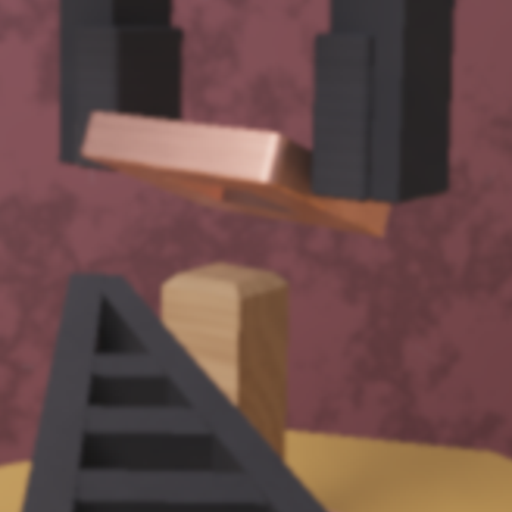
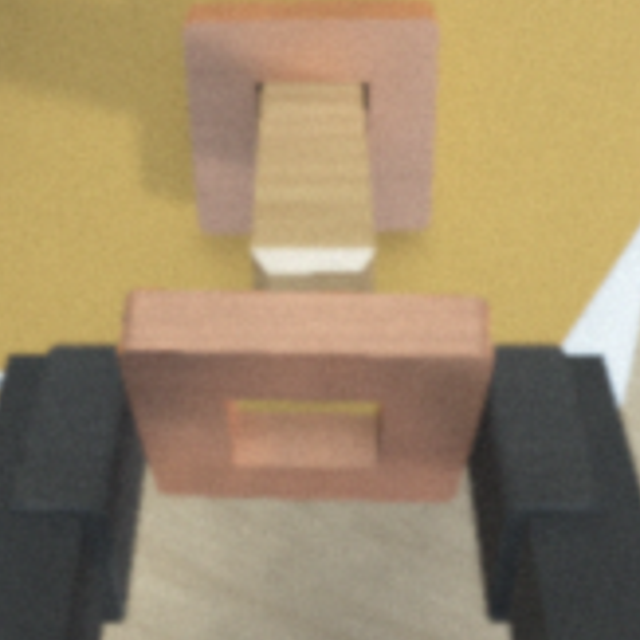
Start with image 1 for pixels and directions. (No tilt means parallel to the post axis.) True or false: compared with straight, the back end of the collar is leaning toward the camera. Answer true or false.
false
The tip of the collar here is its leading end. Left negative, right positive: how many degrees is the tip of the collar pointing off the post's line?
-13°
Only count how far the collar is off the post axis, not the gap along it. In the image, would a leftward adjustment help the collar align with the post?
Yes
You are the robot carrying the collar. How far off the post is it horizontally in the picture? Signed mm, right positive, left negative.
+1 mm
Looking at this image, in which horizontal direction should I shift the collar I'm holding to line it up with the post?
To the left.
